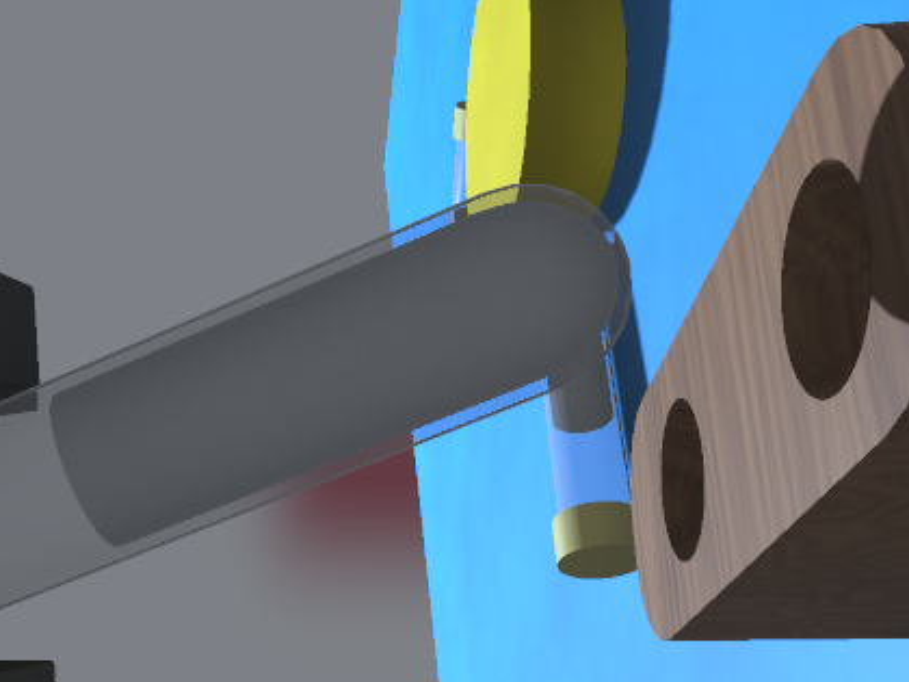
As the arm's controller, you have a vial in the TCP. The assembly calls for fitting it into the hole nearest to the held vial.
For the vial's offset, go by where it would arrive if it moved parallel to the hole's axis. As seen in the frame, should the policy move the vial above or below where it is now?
Below

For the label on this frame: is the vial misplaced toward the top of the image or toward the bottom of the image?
Top

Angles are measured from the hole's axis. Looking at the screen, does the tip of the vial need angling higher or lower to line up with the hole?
Lower

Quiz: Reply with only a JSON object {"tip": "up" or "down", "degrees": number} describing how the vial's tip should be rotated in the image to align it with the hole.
{"tip": "down", "degrees": 20}
